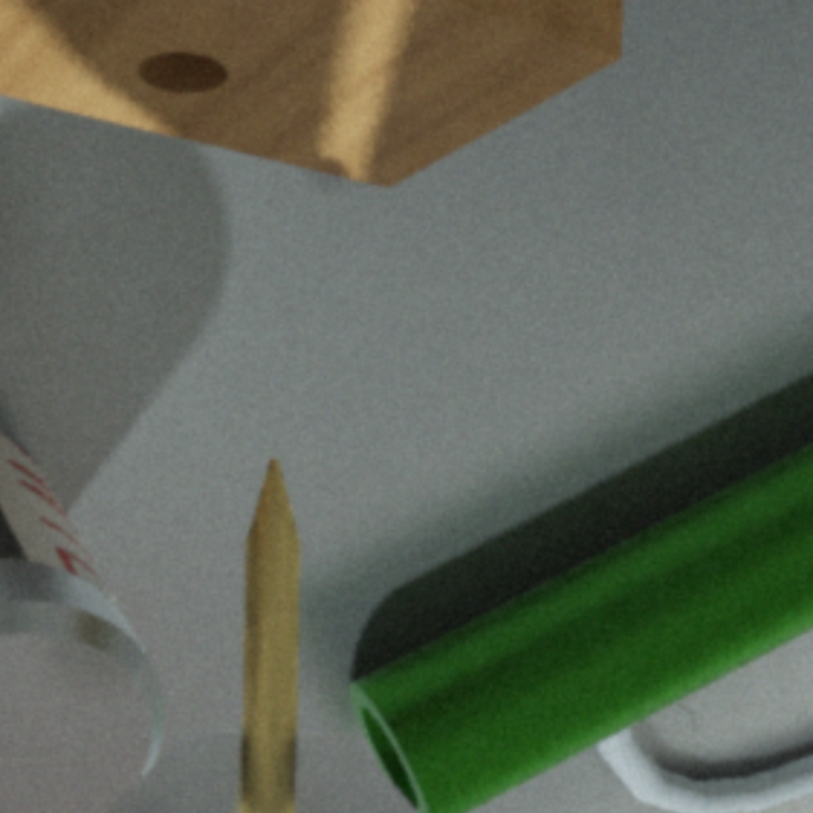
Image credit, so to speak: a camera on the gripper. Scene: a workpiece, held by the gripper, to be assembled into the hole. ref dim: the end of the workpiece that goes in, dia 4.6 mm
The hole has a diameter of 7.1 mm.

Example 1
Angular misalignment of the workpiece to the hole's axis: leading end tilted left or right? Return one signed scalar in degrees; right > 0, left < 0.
0

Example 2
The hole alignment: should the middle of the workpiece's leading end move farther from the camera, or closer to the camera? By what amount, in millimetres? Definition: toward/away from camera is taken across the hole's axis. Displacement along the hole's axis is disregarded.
4 mm closer

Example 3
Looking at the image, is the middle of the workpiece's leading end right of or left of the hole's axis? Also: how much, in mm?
8 mm right

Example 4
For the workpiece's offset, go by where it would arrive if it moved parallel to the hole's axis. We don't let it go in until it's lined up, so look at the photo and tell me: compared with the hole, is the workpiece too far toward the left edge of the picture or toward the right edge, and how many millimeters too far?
Toward the right edge, 8 mm

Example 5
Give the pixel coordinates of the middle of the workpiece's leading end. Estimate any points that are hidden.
[274, 458]

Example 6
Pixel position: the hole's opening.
[183, 73]

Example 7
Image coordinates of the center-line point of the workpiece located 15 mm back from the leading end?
[271, 639]

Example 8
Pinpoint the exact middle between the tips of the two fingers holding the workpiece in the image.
[269, 751]

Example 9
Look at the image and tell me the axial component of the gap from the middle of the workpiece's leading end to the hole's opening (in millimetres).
29

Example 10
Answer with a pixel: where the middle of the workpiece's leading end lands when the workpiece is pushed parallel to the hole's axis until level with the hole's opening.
[280, 101]

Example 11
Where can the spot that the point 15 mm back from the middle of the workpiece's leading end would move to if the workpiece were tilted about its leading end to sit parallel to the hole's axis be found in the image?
[271, 639]
